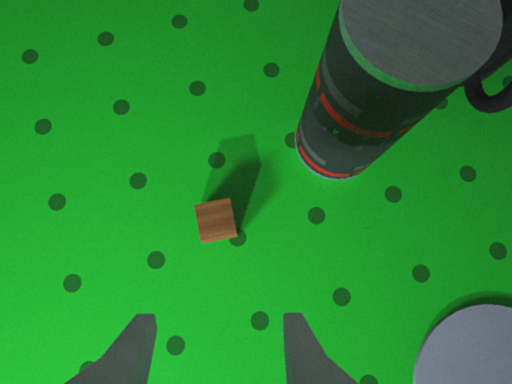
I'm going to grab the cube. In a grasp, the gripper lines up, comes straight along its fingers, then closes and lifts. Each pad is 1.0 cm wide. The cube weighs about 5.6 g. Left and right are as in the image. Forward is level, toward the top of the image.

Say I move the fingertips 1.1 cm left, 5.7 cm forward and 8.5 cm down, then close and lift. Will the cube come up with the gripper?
Yes.

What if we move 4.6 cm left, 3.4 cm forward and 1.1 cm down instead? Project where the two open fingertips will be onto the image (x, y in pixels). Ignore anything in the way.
(51, 229) and (165, 229)

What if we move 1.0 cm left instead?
(127, 322) and (254, 321)

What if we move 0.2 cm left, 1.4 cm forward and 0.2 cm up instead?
(150, 281) and (276, 281)

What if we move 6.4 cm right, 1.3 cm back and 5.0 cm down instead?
(314, 338) and (408, 337)

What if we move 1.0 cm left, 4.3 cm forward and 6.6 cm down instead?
(168, 224) and (252, 223)

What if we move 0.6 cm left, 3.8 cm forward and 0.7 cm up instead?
(140, 213) and (266, 213)

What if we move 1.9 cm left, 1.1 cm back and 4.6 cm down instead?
(136, 335) and (233, 334)

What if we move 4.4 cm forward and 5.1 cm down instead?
(183, 217) and (273, 217)
